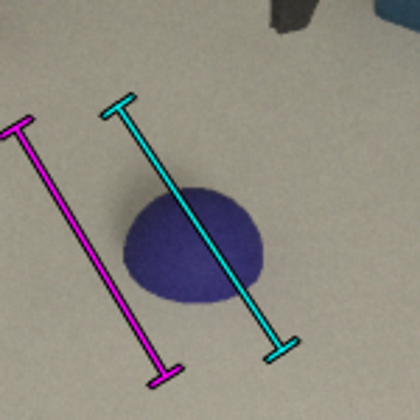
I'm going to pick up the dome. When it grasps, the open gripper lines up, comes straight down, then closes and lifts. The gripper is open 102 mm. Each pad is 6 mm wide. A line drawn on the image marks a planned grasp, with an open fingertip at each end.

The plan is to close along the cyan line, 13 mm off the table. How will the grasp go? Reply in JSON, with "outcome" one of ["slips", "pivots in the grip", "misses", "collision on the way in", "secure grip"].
{"outcome": "slips"}
